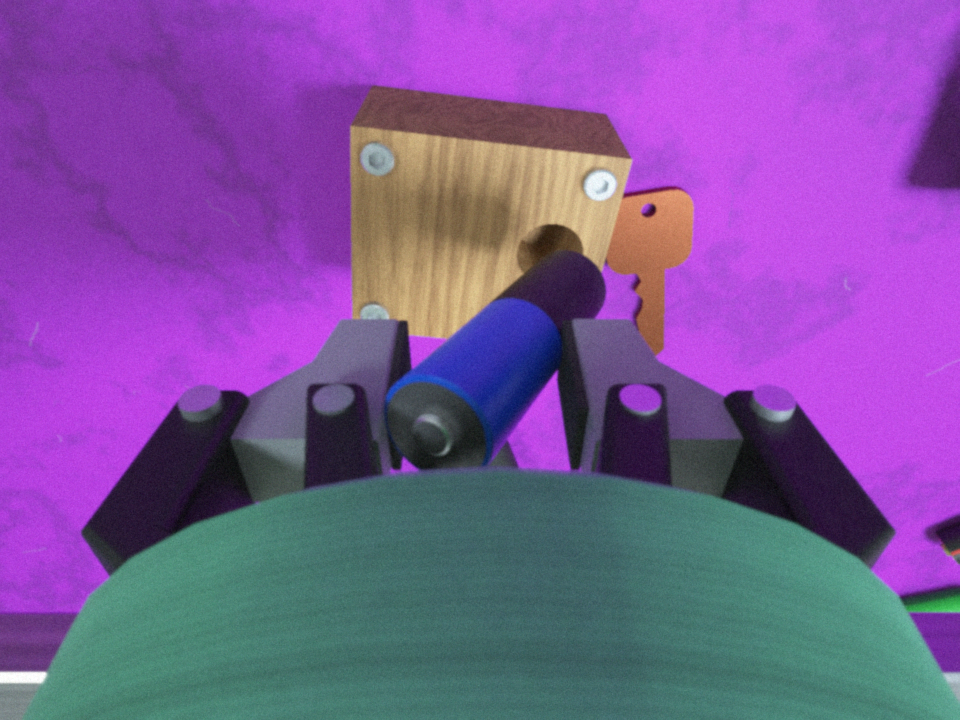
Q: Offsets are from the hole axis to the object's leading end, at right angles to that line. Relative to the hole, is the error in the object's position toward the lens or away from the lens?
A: Toward the lens
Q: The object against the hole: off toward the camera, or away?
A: toward the camera
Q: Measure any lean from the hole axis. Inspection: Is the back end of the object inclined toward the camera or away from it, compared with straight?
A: The back end is inclined 16° toward the camera.
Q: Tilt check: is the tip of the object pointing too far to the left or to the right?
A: right
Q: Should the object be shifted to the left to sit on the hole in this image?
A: Yes
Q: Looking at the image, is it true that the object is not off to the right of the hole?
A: No
